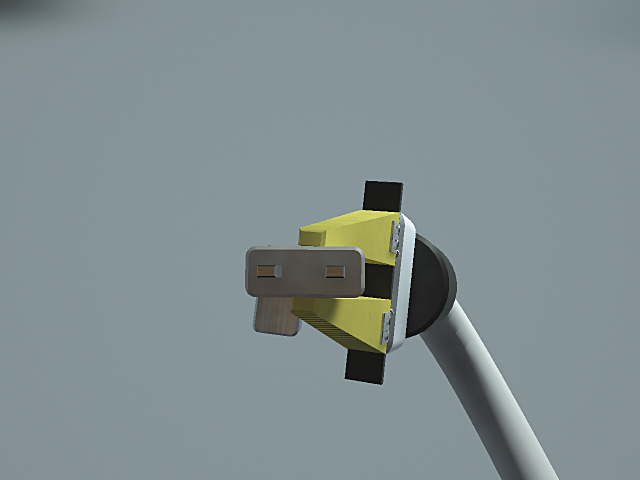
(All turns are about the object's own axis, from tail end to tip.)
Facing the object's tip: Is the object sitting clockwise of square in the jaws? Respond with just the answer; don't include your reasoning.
No
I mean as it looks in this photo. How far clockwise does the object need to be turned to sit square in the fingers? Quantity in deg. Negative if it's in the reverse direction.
5.8
